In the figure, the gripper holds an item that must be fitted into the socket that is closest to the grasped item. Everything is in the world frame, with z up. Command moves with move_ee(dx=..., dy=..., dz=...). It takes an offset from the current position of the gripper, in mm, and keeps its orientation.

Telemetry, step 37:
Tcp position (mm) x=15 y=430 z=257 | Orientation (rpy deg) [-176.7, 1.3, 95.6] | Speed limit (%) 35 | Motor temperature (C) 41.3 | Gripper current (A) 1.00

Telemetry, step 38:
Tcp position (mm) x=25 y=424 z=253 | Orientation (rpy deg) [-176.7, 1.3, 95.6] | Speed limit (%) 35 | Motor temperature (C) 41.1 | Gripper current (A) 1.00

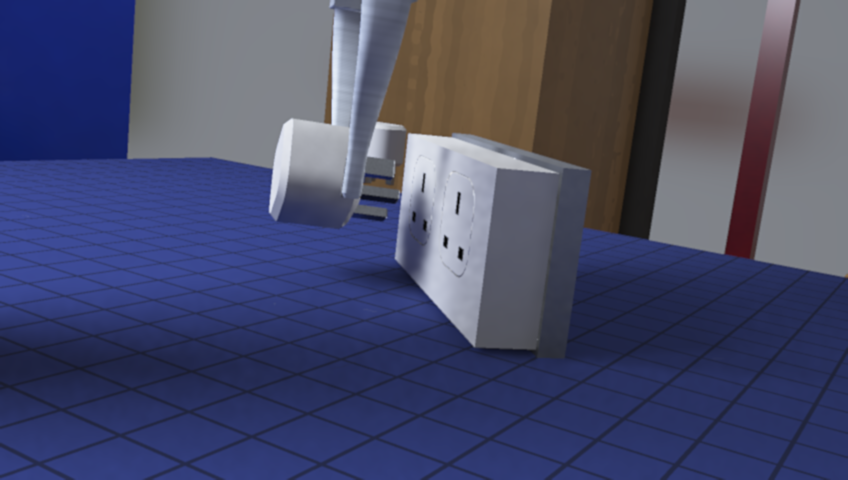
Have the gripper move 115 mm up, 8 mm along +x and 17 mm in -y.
move_ee(dx=8, dy=-17, dz=115)
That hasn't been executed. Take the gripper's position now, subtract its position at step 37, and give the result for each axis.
x=10 y=-6 z=-4
